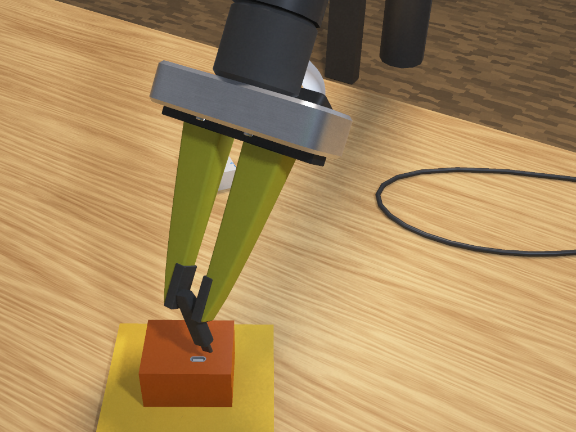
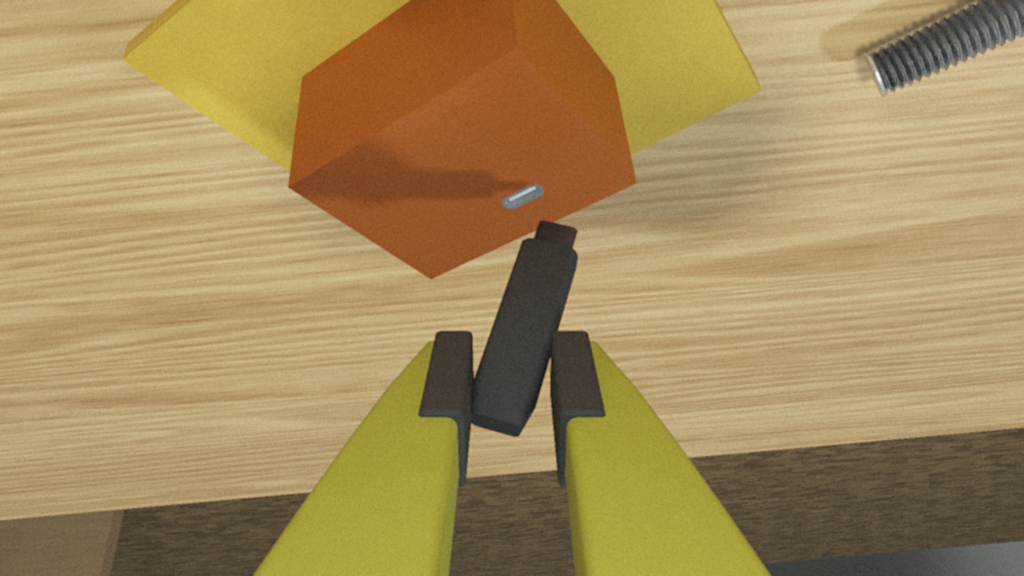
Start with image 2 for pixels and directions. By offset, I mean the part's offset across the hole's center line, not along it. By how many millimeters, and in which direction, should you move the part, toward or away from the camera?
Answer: 1.5 mm away from the camera
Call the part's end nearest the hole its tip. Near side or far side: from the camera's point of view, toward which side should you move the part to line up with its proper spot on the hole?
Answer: Far side
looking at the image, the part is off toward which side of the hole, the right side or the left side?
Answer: the right side
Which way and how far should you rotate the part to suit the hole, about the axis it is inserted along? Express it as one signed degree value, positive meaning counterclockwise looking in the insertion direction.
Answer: +35°
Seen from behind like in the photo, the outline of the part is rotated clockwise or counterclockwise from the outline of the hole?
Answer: clockwise
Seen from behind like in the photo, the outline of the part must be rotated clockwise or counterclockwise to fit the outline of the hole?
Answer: counterclockwise
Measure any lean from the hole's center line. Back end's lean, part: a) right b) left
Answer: b
